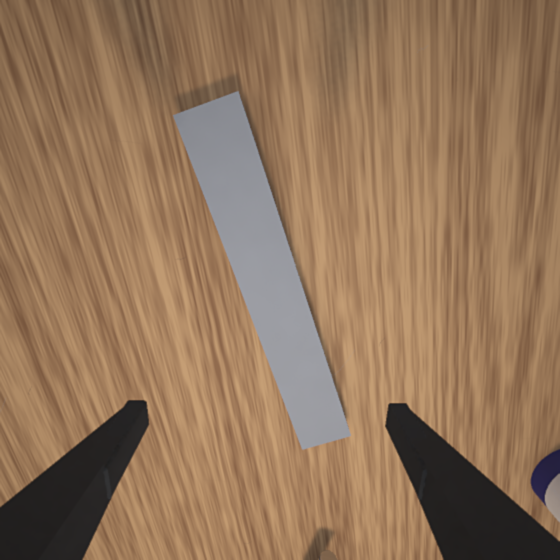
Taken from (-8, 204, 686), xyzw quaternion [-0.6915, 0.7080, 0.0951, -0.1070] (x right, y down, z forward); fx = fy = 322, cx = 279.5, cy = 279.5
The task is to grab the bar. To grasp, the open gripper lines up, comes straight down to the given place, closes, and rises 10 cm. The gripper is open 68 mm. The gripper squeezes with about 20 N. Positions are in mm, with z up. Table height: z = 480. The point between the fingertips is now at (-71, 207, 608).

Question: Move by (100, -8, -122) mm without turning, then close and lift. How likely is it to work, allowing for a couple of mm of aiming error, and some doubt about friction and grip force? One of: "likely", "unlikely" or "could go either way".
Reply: unlikely

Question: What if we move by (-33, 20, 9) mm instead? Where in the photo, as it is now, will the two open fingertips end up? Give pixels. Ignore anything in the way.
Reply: (82, 534) and (321, 534)

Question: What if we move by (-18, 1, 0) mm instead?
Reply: (151, 463) and (376, 464)

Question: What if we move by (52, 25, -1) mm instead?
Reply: (19, 232) and (300, 238)

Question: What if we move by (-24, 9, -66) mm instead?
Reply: (186, 364) and (322, 366)

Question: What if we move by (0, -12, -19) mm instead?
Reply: (204, 373) and (401, 375)

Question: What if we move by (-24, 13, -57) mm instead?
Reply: (172, 374) and (315, 376)

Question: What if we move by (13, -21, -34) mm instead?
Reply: (233, 319) and (412, 322)

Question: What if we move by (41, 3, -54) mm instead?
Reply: (177, 238) and (342, 242)
